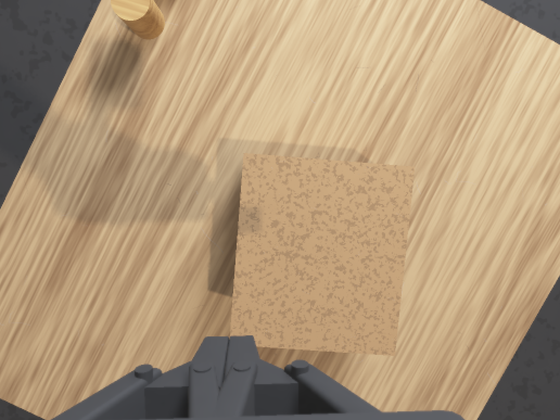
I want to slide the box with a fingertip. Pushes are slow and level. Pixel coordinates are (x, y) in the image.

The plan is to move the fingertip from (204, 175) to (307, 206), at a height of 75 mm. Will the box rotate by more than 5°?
Yes
